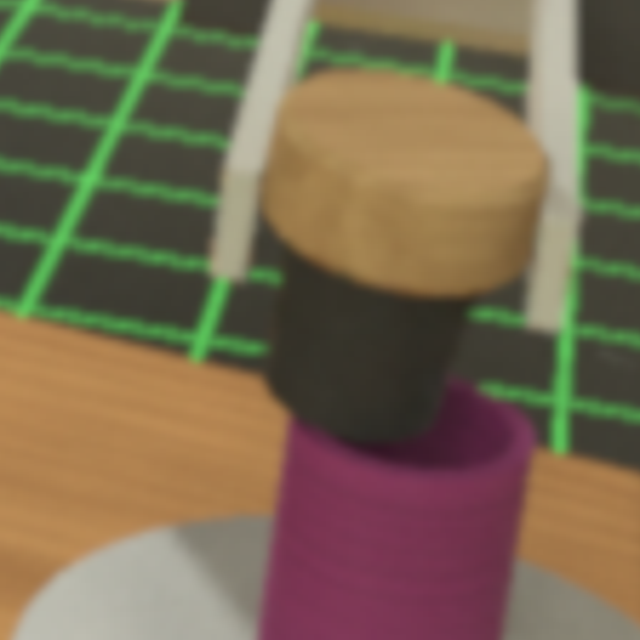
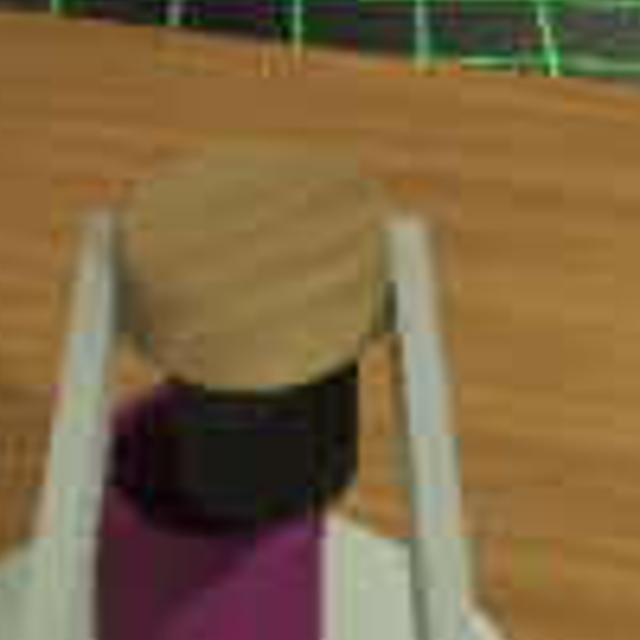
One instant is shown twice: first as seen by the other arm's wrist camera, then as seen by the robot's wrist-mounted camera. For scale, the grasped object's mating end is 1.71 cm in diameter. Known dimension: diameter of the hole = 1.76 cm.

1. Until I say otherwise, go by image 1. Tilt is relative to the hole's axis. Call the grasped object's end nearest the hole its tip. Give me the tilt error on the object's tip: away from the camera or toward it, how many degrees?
Away from the camera, 4°
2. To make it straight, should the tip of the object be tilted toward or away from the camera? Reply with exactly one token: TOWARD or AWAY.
TOWARD
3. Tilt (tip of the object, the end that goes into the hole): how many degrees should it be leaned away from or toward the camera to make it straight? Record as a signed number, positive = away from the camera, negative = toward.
-4°
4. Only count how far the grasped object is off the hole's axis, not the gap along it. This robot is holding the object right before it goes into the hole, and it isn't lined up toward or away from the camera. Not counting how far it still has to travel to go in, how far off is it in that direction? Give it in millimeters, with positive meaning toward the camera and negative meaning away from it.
-1.3 mm
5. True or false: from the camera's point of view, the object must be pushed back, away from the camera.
False
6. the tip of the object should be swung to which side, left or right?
right
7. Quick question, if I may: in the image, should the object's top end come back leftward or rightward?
It should come back 5° leftward.
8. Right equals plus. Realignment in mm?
5.7 mm
